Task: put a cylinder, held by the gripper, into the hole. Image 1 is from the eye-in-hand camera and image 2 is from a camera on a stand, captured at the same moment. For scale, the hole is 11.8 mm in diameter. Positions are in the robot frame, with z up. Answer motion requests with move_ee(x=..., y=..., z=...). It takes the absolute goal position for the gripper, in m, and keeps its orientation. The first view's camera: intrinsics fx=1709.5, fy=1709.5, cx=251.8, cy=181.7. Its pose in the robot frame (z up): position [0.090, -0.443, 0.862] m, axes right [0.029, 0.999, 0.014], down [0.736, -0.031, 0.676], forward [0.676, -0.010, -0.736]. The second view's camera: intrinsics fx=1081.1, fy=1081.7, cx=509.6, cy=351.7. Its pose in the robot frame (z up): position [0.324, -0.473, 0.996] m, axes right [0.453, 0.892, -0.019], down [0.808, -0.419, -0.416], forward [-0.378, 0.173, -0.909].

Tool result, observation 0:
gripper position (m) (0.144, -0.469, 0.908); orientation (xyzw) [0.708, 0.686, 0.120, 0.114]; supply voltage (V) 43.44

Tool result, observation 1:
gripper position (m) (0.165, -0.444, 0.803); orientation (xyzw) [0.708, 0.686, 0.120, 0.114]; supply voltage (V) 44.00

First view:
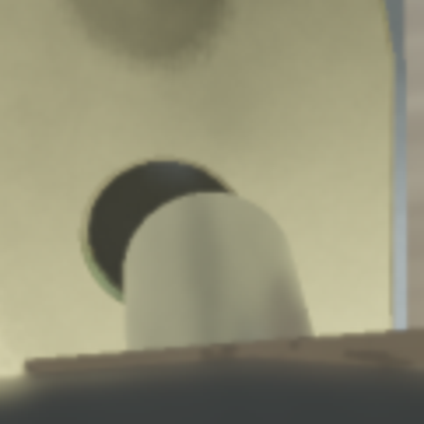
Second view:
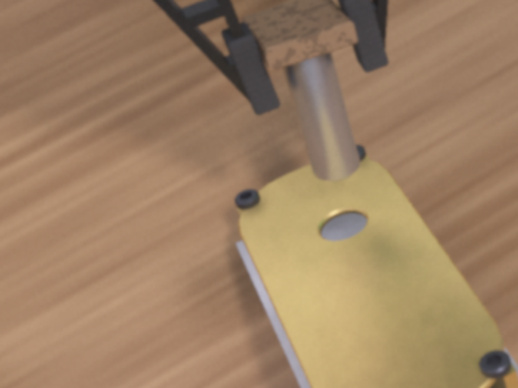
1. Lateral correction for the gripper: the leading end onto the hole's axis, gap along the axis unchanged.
move_ee(x=0.168, y=-0.448, z=0.804)
